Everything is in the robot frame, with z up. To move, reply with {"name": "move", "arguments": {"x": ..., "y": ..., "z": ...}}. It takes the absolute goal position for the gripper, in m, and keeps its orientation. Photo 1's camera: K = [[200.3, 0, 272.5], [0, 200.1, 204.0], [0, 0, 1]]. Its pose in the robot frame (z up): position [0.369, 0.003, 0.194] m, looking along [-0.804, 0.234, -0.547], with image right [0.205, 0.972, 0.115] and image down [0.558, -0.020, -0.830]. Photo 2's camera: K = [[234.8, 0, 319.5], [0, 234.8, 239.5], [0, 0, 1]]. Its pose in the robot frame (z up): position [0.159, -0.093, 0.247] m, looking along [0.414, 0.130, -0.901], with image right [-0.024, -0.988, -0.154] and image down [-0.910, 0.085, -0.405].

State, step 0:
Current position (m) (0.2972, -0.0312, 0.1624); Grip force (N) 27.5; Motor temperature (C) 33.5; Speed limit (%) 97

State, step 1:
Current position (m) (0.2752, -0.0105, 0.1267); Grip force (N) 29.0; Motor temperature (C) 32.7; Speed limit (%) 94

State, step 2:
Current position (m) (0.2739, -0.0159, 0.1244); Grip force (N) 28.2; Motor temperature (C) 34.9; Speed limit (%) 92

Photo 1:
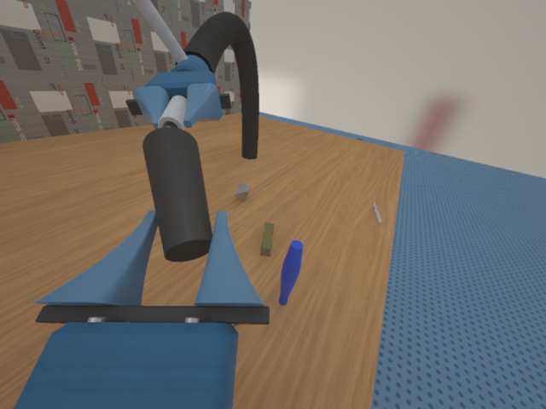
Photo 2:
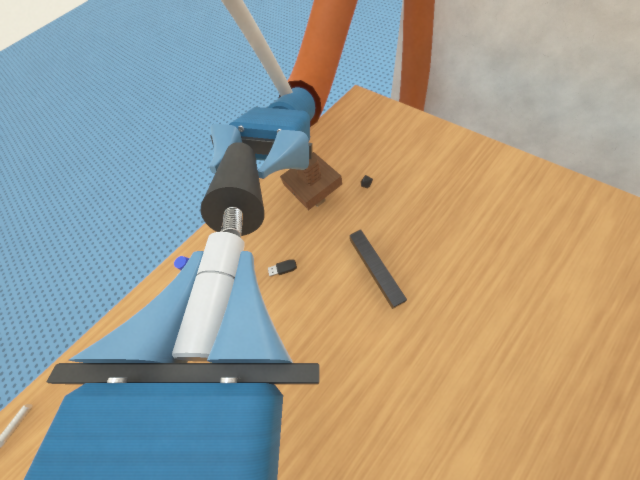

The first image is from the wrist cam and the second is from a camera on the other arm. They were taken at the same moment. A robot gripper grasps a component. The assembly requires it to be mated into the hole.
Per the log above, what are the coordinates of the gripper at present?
(0.2739, -0.0159, 0.1244)
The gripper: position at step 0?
(0.2972, -0.0312, 0.1624)
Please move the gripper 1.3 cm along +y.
{"name": "move", "arguments": {"x": 0.2739, "y": -0.0029, "z": 0.1244}}
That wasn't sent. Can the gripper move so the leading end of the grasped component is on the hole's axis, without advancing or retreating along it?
{"name": "move", "arguments": {"x": 0.2741, "y": -0.0154, "z": 0.1256}}
